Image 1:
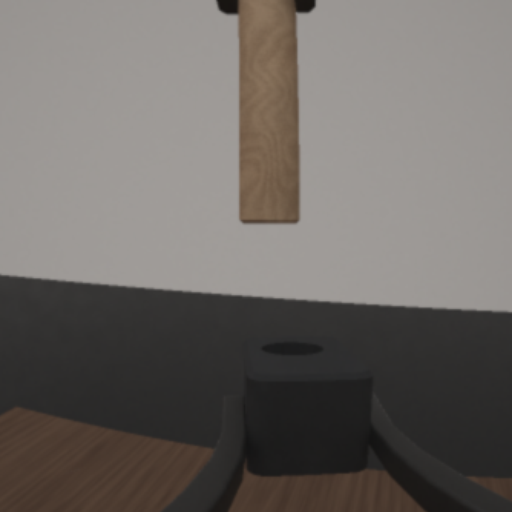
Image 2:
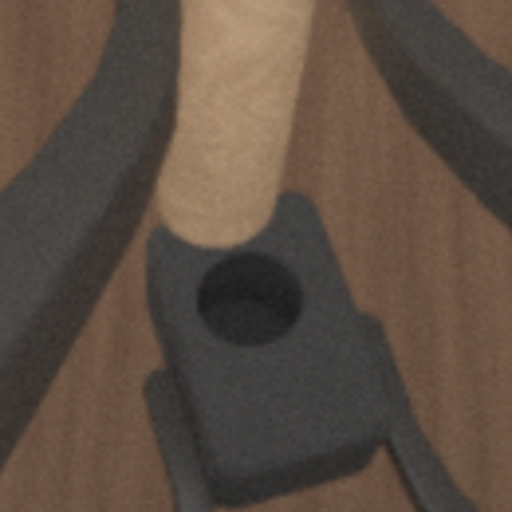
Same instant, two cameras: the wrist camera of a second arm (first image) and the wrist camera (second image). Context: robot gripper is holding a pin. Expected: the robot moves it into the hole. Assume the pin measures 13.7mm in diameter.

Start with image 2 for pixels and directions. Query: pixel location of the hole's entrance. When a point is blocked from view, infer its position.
(249, 299)

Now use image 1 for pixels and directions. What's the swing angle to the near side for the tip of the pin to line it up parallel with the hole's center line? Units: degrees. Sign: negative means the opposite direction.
1.0

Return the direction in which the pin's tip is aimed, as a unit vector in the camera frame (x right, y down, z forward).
[0.00, 1.00, 0.05]

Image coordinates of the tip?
(269, 223)

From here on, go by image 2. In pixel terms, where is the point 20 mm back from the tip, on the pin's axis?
(225, 117)

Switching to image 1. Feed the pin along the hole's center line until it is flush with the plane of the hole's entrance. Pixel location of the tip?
(268, 345)

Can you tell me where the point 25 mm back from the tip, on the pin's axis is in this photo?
(268, 114)

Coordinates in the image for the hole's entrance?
(292, 348)

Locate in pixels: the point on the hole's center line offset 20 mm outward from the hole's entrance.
(293, 259)

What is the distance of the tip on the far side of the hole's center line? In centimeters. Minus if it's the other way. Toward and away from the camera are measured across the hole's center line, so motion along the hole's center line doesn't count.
0.29

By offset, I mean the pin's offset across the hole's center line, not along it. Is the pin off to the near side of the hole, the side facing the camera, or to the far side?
far

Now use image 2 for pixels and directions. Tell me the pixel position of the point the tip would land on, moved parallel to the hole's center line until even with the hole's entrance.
(205, 286)

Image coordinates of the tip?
(215, 197)

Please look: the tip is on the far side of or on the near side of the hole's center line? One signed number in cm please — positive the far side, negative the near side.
0.10

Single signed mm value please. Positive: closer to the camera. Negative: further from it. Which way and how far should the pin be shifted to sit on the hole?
1.0
